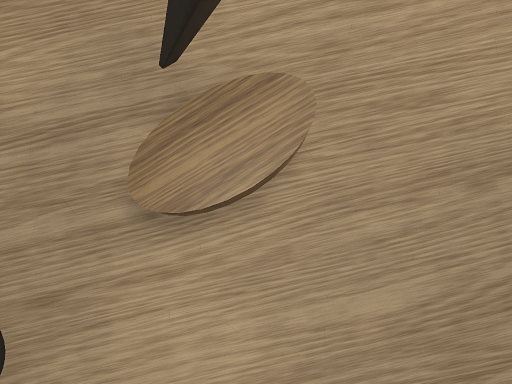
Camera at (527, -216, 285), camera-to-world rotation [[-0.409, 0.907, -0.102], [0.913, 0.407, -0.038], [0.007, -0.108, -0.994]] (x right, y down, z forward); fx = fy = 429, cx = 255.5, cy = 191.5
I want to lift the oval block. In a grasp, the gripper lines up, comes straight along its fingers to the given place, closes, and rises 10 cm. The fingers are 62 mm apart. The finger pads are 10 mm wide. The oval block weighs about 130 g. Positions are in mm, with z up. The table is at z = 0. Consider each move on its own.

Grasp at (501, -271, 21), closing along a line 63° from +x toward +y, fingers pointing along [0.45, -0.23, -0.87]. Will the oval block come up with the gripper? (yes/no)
no

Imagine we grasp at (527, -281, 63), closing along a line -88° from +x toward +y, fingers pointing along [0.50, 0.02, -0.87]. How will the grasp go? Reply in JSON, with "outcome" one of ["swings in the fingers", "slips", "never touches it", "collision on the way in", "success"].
{"outcome": "never touches it"}

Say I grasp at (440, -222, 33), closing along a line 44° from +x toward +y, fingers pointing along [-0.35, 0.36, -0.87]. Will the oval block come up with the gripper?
No

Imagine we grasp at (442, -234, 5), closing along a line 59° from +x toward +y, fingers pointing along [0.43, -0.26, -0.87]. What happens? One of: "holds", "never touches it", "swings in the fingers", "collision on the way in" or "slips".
holds
